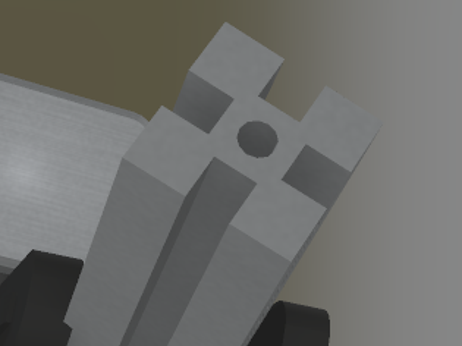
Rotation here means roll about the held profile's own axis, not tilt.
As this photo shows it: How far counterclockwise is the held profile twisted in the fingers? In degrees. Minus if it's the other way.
-24
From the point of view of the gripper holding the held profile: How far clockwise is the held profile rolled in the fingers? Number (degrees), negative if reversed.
-24
